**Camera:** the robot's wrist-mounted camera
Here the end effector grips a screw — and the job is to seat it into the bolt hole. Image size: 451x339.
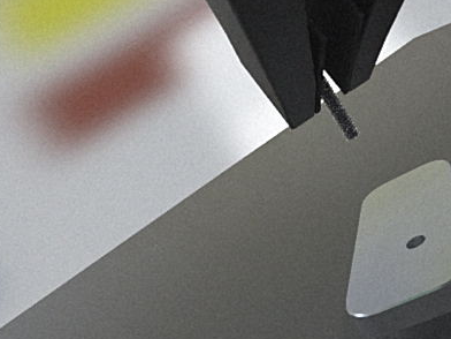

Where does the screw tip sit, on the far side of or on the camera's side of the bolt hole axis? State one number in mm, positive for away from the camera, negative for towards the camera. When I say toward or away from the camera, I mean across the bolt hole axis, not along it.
0.7
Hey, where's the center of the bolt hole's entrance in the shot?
(415, 242)
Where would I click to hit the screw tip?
(353, 137)
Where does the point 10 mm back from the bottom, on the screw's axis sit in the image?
(332, 103)
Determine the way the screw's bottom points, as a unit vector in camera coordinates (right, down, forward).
[0.53, 0.82, 0.23]
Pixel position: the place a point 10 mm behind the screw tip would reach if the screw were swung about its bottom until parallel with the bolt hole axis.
(332, 102)
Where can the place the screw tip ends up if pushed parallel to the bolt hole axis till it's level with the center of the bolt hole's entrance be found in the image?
(415, 240)
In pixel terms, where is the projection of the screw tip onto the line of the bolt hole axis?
(353, 138)
